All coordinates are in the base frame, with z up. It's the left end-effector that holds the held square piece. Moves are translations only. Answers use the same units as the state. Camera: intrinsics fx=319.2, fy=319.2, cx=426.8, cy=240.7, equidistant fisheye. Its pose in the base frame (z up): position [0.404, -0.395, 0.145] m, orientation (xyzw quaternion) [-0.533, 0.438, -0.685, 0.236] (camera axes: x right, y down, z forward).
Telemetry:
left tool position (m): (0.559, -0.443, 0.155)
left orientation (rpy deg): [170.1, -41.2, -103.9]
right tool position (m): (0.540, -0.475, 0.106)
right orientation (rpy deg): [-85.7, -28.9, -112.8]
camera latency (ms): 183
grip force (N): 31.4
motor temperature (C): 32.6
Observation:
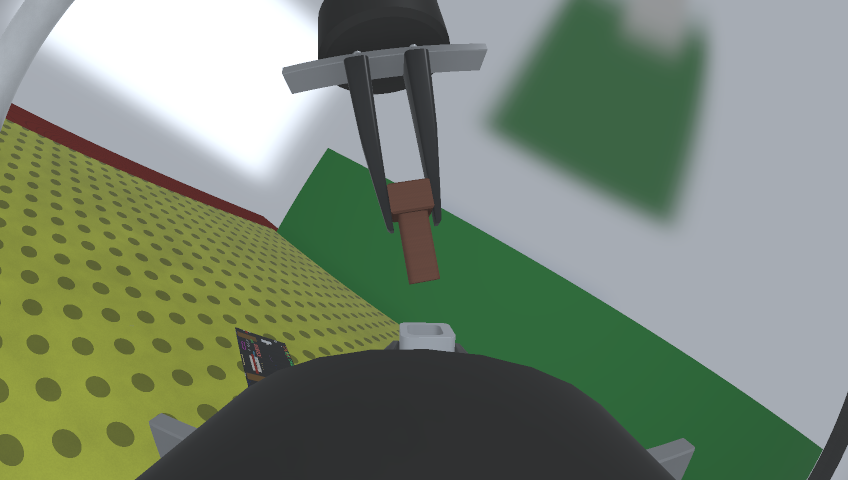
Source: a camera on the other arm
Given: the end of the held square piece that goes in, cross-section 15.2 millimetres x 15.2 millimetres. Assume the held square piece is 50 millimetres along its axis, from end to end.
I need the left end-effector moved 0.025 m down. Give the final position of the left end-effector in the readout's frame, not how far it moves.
(0.559, -0.443, 0.130)
